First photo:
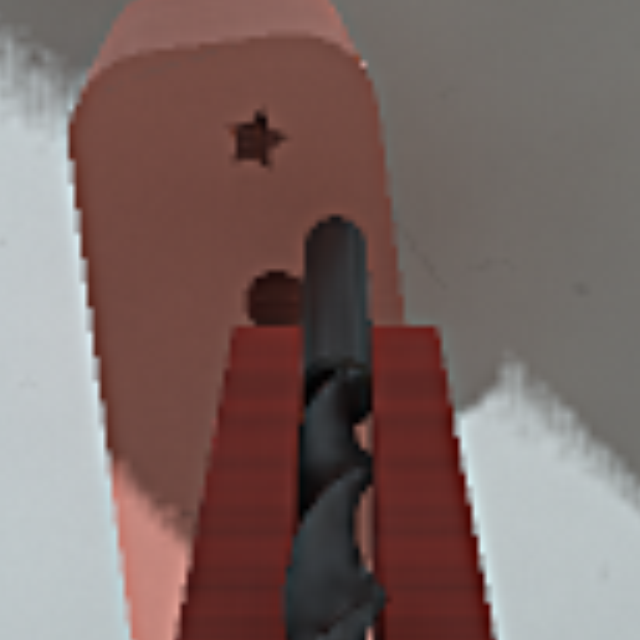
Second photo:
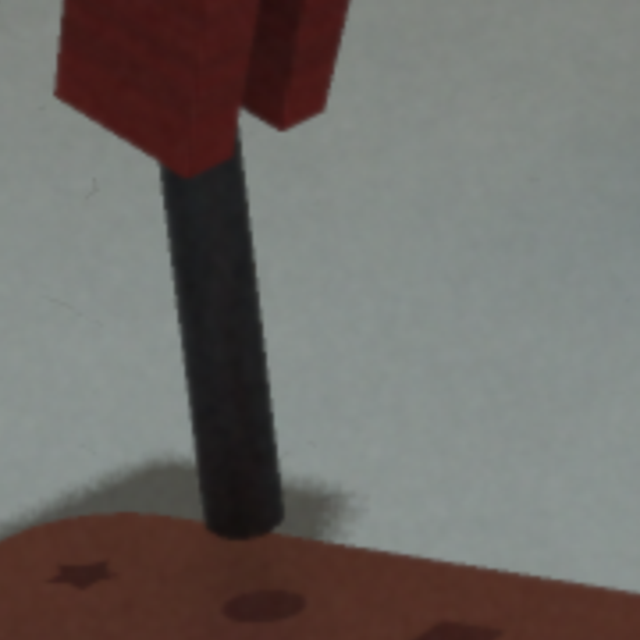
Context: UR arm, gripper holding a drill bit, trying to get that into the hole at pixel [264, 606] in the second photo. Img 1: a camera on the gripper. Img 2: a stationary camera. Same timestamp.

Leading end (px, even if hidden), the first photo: (335, 244)
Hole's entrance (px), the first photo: (276, 302)
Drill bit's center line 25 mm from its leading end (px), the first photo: (335, 355)
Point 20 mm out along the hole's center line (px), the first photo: (284, 386)
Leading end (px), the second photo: (245, 526)
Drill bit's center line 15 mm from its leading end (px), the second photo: (221, 333)
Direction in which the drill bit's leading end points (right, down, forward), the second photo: [0.08, 0.92, 0.39]
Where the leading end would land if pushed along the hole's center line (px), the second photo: (248, 564)
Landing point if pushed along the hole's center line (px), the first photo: (333, 235)
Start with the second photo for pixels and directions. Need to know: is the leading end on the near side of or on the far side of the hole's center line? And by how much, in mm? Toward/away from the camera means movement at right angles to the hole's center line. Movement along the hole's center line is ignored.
8.4 mm to the far side
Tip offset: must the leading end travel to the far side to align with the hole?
No
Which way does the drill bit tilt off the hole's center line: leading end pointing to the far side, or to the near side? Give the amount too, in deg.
4 degrees to the far side
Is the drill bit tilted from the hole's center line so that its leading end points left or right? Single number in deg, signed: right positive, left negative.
2
